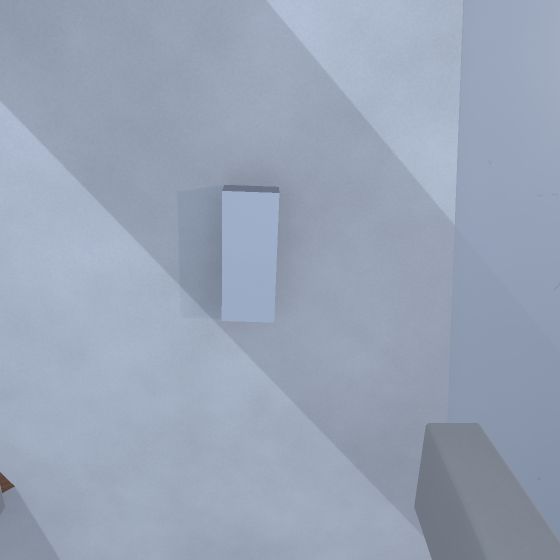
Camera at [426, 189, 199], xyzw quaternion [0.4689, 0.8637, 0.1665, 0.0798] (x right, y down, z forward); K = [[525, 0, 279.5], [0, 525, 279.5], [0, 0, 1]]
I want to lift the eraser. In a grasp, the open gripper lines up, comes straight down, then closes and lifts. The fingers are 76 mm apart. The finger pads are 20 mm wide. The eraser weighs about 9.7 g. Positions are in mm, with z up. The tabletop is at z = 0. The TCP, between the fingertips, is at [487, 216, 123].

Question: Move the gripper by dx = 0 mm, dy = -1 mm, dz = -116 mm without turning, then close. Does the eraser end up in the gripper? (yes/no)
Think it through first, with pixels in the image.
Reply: Open fingertips: [140, 255] and [338, 257]
Their height above the table: 7 mm
Way in: clear.
The fingers overlap it by 5 mm from their tips.
Width at the pads: 20 mm
Once gripped, the pads press on it head-on.
Weight: about 9.7 g
Center of mass: [249, 255], 0 mm horizontally from the middle of where it's gripped
The pads can hold that.
Answer: yes

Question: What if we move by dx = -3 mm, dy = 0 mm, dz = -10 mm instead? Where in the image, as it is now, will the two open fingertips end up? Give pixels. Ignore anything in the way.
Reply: [25, 423] and [414, 425]

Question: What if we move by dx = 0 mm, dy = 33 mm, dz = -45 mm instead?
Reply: [191, 403] and [468, 404]

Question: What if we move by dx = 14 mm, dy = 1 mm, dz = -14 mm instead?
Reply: [5, 467] and [363, 468]
